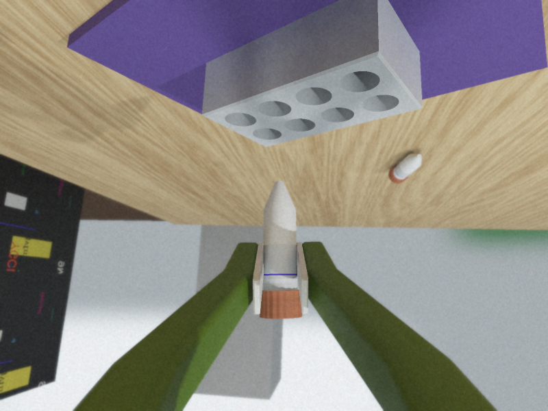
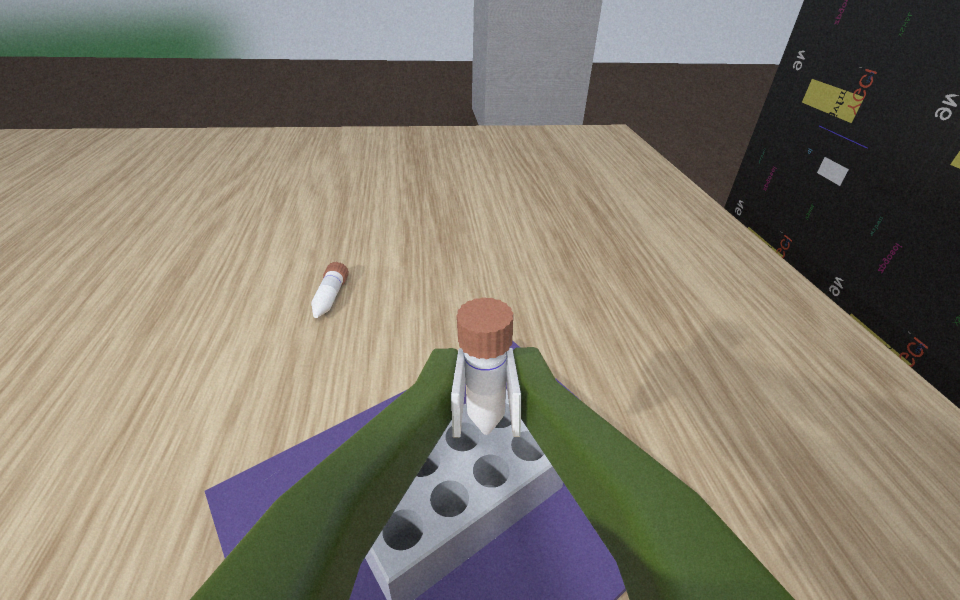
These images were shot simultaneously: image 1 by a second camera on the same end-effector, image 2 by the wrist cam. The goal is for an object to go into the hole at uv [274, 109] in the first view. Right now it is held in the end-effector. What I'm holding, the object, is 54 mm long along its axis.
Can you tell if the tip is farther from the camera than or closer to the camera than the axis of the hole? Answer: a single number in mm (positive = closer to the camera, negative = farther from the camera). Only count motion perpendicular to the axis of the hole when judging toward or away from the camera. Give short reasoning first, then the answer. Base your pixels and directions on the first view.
The first view: tip at (279, 181), hole at (274, 109)
The second view: tip at (486, 430), hole at (491, 470)
Let g be the gap along the axis, d the offset away from the first view's camera, and s the offset to the right in the first view
s ≈ 3.3 mm
In the first view it looks 29.2 mm out along the axis: 0.89 g + 0.45 d = 29.2
In the second view it looks 13.2 mm out along the axis: 0.53 g + 0.84 d - 0.06 s = 13.2
Solving: g = 36.3 mm, d = -7.0 mm
Answer: 7.0
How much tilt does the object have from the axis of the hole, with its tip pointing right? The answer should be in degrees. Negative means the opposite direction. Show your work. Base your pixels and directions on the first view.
Tip at (279, 181)
50 mm back along its center line: (280, 306)
If it were straight, that would be at (274, 306)
The difference has a component of 6.2 px right
At about 2.58 px/mm, that's 6.2 / 2.58 = 2.4 mm
Its back end leans asin(2.4 / 50) = 3° that way, so its tip points left
Answer: -3
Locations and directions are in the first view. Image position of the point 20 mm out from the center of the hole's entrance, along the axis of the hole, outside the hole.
(272, 150)
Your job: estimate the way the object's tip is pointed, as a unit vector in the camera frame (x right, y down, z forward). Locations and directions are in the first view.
[-0.01, -0.98, 0.21]
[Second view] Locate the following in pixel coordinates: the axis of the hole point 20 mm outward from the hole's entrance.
(493, 441)
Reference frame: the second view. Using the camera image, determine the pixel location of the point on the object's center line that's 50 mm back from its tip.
(485, 324)
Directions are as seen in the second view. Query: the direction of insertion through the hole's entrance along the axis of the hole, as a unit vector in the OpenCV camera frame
[-0.03, 0.79, 0.61]
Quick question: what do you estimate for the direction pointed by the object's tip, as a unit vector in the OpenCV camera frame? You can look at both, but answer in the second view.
[0.01, 0.80, 0.60]
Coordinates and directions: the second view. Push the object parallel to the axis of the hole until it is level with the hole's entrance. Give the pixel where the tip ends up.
(483, 486)
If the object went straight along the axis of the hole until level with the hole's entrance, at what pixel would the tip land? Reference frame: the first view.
(282, 101)
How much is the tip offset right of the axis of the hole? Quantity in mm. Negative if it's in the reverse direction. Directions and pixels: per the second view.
-2.9
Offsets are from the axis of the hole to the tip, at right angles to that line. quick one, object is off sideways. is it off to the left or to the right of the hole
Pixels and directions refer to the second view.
to the left
